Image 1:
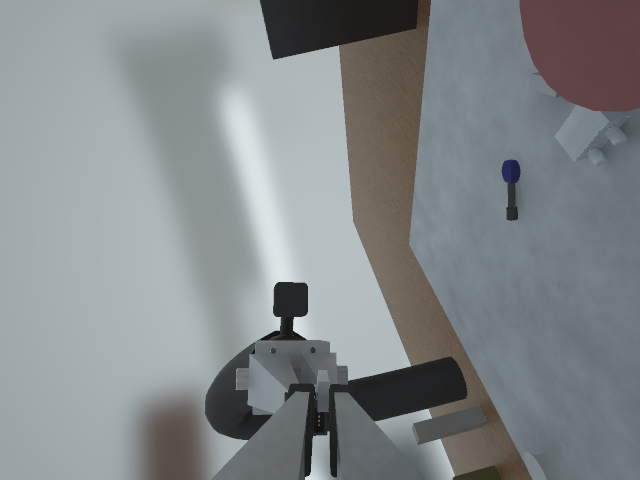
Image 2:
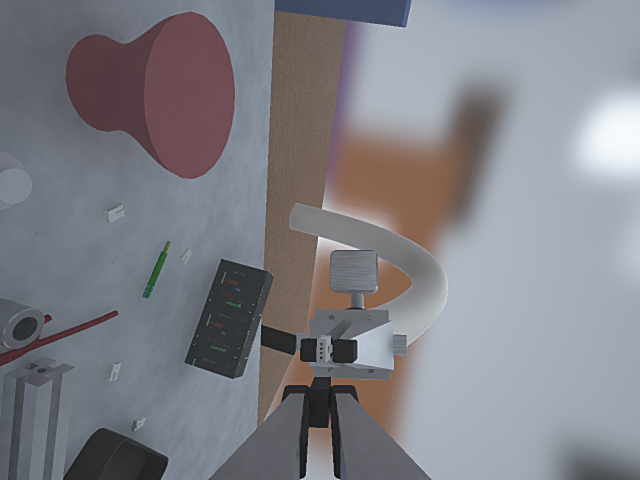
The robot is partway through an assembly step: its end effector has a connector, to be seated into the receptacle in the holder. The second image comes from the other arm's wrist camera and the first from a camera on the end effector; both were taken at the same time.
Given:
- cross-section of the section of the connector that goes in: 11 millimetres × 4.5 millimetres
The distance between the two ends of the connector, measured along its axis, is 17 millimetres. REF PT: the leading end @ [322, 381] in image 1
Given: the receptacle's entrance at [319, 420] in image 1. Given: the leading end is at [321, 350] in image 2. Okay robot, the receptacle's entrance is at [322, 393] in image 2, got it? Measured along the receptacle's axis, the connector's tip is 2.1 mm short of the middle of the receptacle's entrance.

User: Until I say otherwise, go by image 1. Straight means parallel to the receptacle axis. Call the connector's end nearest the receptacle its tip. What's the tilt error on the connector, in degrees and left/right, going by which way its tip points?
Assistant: 4° right
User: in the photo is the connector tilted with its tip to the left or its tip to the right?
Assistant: right
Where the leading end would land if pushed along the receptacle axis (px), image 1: [322, 380]
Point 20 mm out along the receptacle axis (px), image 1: [324, 441]
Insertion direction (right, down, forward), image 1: [-0.10, 0.06, 0.99]
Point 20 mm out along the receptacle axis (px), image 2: [325, 383]
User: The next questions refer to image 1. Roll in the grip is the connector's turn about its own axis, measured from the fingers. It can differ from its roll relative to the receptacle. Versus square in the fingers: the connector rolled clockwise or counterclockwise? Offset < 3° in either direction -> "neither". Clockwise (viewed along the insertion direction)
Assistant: neither
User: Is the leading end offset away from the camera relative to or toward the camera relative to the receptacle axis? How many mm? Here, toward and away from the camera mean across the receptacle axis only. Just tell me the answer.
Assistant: Toward, 17 mm
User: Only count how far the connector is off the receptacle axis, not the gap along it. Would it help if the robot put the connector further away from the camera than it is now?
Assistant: Yes
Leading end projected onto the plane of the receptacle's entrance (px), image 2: [321, 351]
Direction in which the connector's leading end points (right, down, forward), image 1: [-0.02, 0.04, 1.00]
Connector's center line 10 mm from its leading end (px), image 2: [324, 349]
